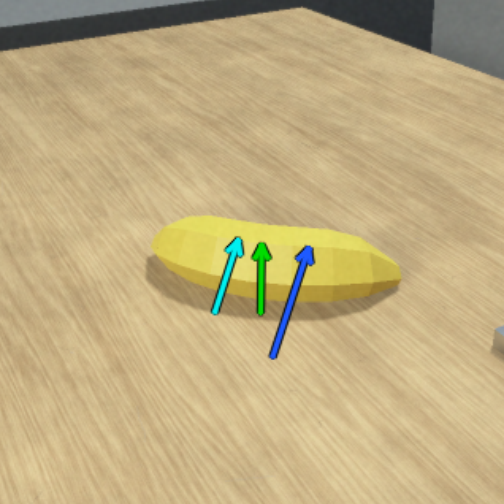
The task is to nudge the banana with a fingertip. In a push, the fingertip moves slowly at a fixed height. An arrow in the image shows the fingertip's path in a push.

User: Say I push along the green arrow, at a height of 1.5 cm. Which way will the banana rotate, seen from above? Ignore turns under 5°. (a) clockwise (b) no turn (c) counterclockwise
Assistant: b
